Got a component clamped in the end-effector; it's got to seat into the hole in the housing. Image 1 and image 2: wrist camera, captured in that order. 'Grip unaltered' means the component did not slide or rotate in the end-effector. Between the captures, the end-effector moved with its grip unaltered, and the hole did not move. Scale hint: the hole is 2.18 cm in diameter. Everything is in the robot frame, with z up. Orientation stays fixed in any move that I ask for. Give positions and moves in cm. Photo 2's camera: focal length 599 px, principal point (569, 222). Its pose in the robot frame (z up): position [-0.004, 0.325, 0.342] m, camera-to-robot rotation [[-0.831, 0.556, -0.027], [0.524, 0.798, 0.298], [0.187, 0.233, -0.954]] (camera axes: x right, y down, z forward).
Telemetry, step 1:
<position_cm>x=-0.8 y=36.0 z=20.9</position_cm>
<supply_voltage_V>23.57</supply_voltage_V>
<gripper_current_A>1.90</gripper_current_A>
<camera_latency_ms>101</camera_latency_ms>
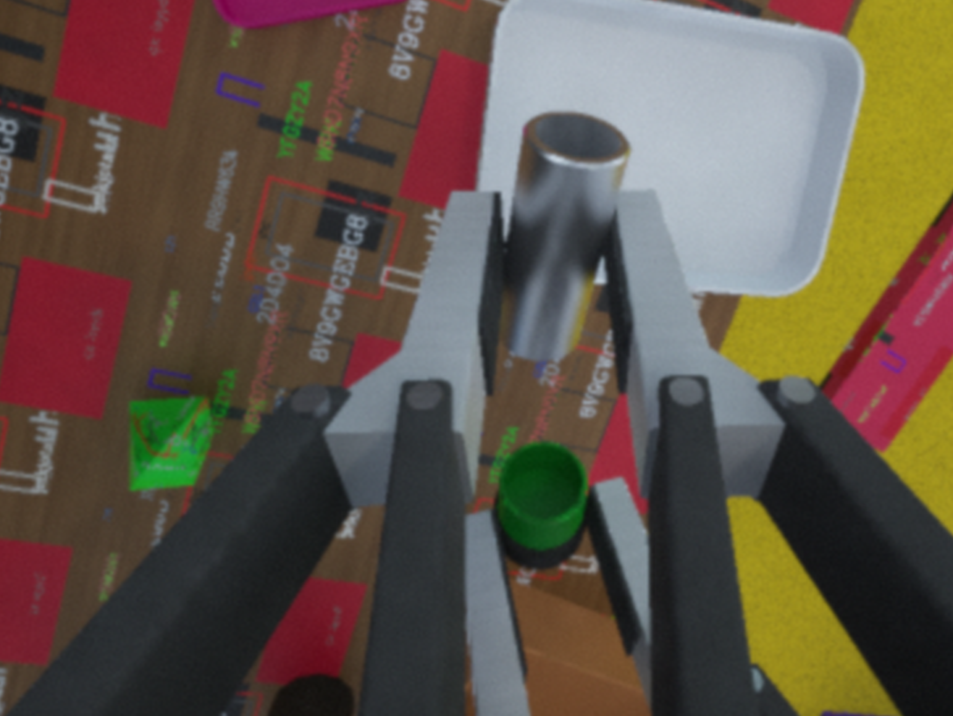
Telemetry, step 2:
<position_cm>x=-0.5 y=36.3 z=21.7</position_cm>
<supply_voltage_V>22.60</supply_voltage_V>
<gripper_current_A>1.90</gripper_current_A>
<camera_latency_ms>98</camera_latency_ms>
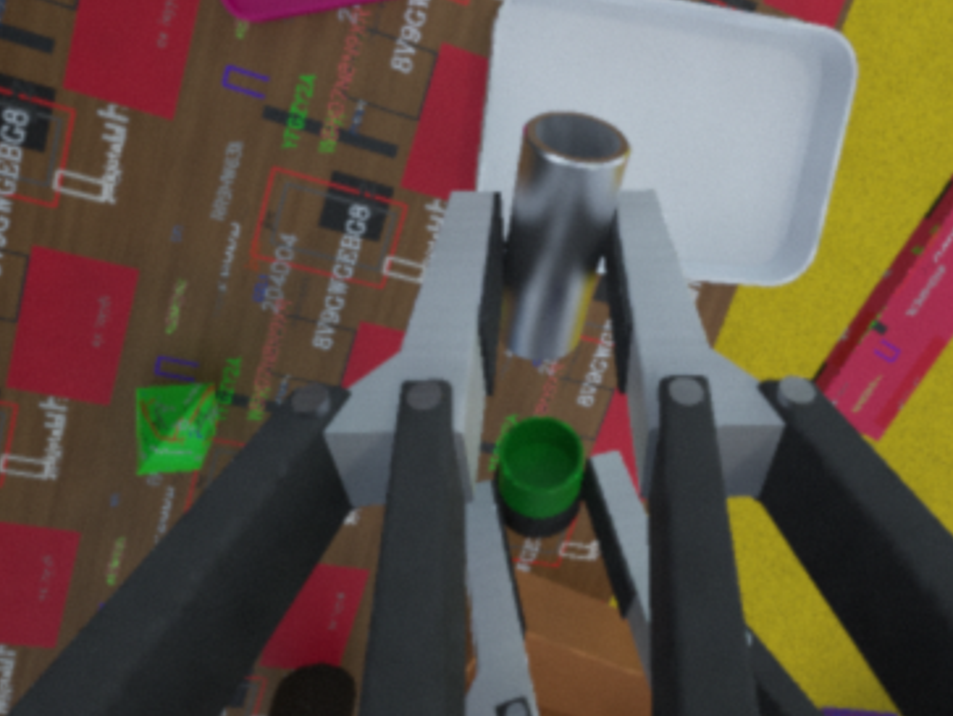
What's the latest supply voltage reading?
22.60 V
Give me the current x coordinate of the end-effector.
-0.5 cm
